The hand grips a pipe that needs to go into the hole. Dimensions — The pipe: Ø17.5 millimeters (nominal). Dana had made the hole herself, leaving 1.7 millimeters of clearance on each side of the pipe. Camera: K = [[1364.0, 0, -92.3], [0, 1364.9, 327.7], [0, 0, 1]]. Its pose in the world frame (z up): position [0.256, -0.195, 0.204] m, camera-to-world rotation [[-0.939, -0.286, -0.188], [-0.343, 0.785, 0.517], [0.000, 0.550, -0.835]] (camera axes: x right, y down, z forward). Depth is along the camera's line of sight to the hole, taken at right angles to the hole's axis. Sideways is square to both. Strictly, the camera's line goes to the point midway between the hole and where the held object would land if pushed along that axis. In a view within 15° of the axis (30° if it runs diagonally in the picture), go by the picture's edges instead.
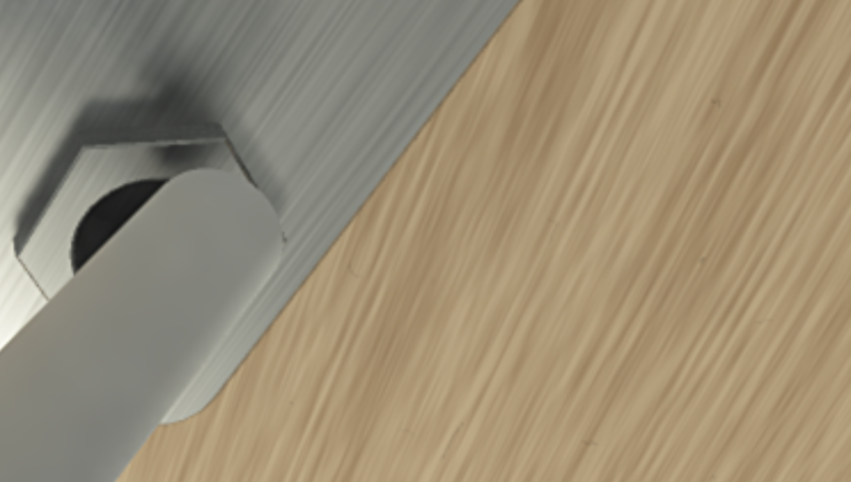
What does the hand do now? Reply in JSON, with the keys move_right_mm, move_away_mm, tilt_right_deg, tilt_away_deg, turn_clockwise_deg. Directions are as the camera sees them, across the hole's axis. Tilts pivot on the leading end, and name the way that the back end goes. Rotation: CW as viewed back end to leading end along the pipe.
{"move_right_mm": -8.4, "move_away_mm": 6.9, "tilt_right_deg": 28, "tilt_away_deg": 14, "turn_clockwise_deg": 0}
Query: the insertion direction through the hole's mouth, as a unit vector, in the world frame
[0.00, 0.00, -1.00]
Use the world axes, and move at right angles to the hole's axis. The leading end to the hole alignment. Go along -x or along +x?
+x
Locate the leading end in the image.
[214, 233]
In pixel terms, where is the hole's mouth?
[150, 249]
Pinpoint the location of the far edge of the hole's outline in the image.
[171, 309]
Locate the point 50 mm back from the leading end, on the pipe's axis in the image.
[35, 439]
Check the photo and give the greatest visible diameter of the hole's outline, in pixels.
155 px
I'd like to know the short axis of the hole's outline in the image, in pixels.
129 px
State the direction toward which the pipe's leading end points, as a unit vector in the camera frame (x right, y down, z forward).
[0.52, -0.46, 0.72]
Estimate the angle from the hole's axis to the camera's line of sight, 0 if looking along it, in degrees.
31.6 degrees
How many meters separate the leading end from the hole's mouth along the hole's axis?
0.0124 m
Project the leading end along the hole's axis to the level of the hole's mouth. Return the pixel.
[197, 187]
